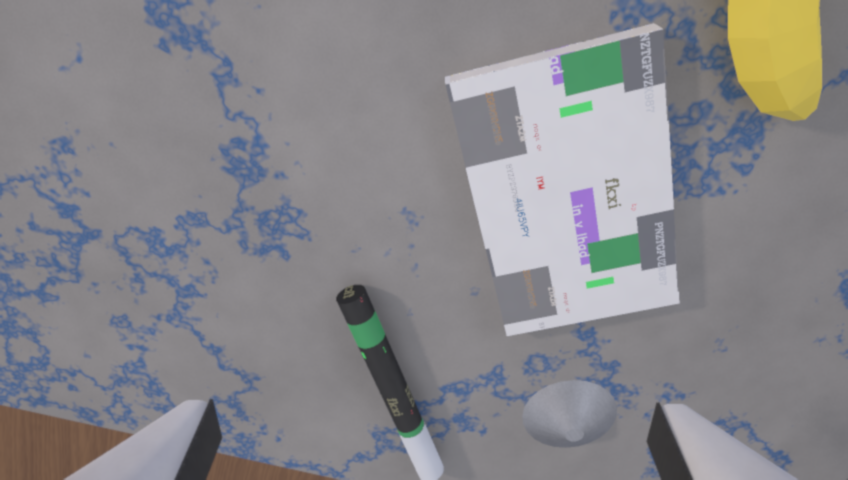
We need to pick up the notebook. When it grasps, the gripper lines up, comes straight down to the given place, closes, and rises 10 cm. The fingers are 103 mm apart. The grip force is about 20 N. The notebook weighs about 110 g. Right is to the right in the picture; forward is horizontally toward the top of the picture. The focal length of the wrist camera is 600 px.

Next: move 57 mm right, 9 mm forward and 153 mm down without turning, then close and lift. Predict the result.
It's held firmly, and lifts cleanly.

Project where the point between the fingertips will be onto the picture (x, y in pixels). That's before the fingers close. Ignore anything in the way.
(561, 147)
